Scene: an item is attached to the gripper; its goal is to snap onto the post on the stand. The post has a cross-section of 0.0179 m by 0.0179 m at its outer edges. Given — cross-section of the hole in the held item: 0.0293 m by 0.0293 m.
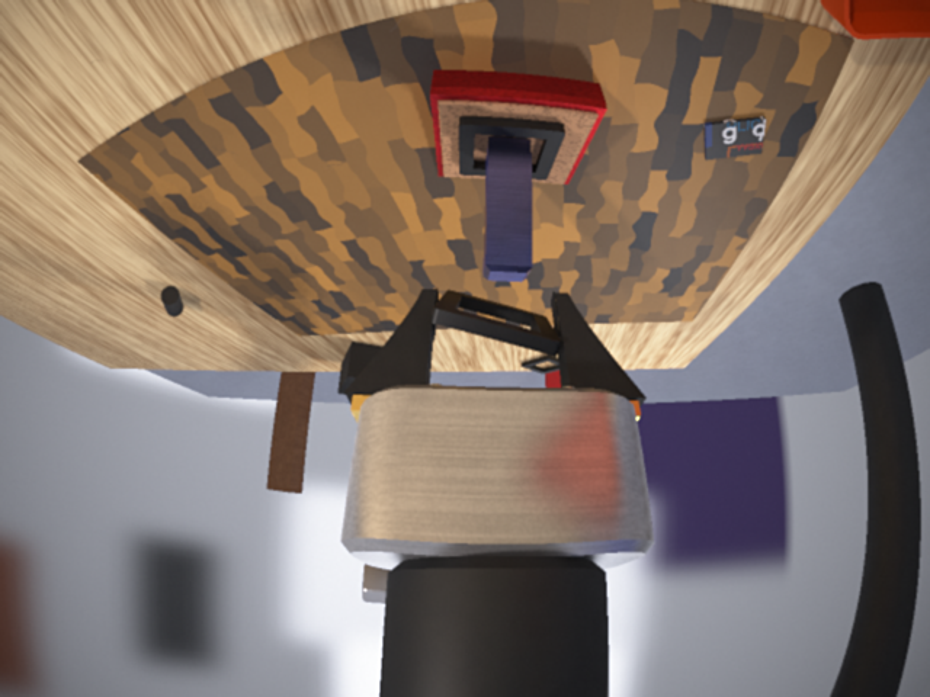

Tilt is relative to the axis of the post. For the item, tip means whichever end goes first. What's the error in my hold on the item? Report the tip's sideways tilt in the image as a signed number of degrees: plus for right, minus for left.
14°
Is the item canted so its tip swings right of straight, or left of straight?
Right
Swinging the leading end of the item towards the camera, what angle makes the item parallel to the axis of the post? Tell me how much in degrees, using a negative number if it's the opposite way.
-21
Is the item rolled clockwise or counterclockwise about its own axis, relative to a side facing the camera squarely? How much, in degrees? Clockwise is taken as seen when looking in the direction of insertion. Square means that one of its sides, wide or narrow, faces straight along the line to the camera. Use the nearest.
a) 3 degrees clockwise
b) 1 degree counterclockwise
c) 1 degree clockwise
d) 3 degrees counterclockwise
a
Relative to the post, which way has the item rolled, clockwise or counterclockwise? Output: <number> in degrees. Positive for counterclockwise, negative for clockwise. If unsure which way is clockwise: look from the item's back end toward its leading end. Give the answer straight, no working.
1
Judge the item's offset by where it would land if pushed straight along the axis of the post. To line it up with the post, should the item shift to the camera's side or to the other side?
the other side
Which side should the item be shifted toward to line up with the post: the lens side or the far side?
the far side
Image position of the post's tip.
(506, 276)
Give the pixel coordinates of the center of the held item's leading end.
(498, 312)
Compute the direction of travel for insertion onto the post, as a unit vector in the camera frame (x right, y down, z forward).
[0.04, -1.00, 0.09]
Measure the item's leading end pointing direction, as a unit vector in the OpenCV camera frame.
[0.25, -0.93, -0.28]
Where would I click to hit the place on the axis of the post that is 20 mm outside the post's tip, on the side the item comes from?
(505, 327)
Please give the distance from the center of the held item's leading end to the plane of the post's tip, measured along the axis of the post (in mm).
16.2 mm
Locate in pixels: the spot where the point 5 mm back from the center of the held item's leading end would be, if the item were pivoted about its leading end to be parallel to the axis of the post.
(497, 325)
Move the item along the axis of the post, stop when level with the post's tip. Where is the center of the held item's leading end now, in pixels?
(499, 268)
